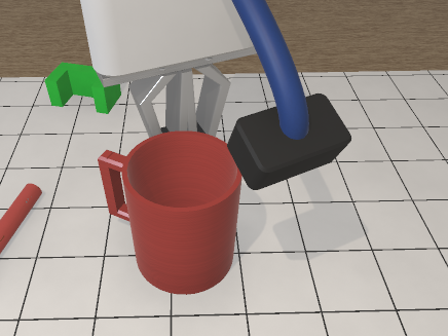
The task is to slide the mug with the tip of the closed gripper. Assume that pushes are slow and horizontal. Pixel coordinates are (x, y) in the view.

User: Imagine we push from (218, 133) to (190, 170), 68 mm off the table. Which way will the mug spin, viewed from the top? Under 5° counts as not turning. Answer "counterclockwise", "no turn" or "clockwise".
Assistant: no turn
